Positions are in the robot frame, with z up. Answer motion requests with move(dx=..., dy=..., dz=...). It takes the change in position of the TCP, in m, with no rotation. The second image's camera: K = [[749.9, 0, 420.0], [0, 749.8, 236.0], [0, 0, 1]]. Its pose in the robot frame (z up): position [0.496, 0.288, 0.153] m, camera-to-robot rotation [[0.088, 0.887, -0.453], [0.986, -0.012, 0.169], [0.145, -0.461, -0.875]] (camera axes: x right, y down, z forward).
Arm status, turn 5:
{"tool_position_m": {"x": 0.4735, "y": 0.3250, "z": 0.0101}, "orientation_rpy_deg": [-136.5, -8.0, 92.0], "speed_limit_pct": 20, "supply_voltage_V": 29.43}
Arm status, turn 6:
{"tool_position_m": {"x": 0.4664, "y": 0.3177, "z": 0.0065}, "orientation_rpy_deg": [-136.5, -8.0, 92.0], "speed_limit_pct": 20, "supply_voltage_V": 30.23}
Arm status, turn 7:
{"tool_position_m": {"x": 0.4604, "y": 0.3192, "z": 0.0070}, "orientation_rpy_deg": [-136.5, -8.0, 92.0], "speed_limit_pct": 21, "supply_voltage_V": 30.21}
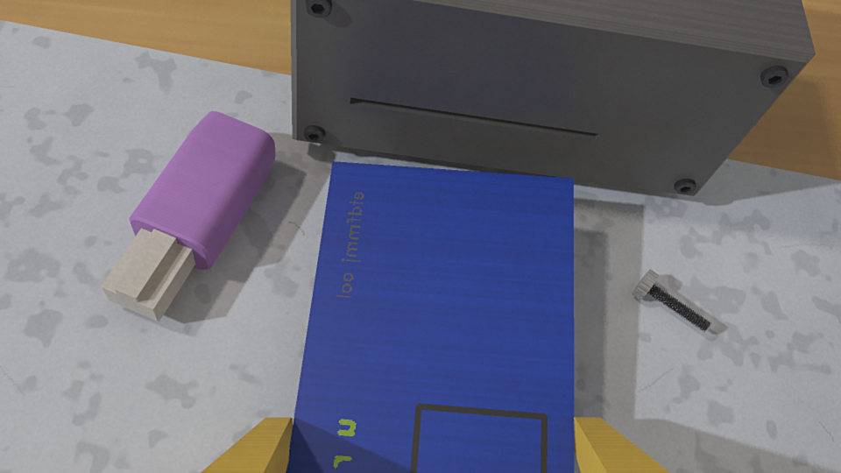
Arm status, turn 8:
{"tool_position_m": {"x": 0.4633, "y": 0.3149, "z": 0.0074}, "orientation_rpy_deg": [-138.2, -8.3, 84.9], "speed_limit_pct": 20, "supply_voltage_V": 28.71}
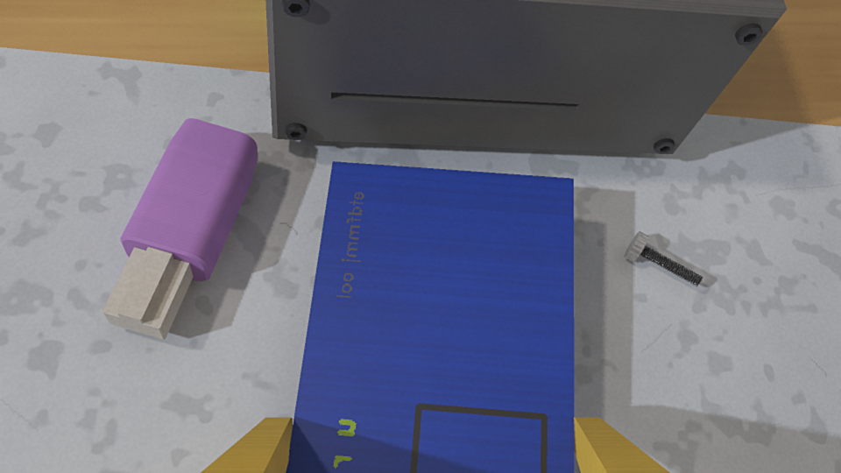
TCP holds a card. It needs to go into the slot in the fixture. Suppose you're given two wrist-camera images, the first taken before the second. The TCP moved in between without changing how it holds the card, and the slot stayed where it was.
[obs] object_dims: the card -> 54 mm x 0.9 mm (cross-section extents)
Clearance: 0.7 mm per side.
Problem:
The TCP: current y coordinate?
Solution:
0.3149

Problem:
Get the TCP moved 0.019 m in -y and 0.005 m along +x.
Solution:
move(dx=0.0050, dy=-0.0190, dz=0.0000)

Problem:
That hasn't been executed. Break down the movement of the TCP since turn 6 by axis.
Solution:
{"x": -0.0031, "y": -0.0028, "z": 0.0009}
